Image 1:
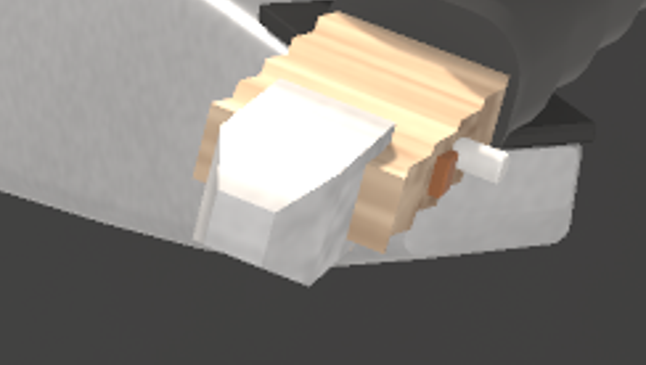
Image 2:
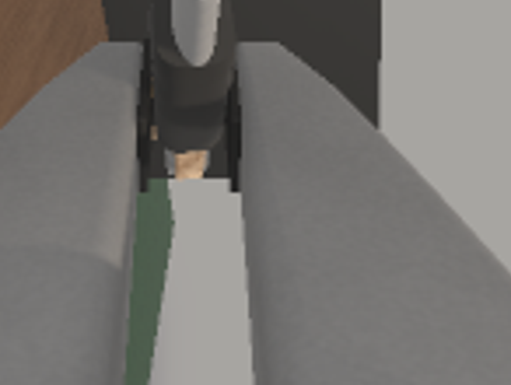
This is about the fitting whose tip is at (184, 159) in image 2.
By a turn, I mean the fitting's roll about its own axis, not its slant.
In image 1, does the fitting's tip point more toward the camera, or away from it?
Toward

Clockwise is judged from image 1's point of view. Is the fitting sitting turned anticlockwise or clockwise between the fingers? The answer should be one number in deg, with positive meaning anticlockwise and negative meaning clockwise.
-7.0
